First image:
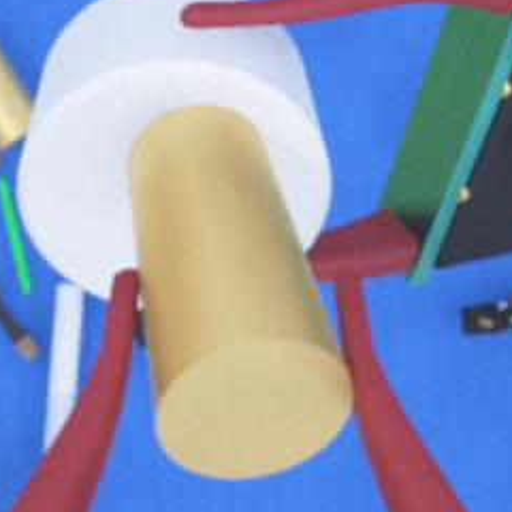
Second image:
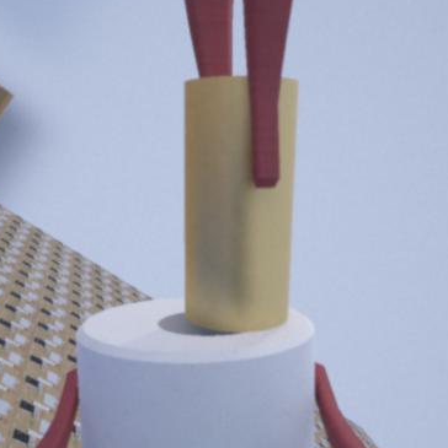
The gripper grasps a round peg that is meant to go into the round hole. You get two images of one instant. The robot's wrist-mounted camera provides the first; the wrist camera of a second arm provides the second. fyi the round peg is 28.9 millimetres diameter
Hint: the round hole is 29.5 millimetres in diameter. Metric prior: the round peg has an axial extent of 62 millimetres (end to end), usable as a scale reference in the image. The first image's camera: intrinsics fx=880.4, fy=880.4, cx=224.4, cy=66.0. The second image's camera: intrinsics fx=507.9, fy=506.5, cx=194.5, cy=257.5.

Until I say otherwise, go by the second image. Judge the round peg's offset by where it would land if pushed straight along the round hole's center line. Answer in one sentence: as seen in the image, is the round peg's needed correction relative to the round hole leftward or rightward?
Its needed correction is leftward.

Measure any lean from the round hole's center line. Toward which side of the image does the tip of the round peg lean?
Left

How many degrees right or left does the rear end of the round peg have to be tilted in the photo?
2° left.

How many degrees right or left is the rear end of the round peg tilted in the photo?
2° right.

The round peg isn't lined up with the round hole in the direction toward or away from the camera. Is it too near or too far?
Too far

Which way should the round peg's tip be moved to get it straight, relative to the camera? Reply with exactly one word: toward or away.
toward
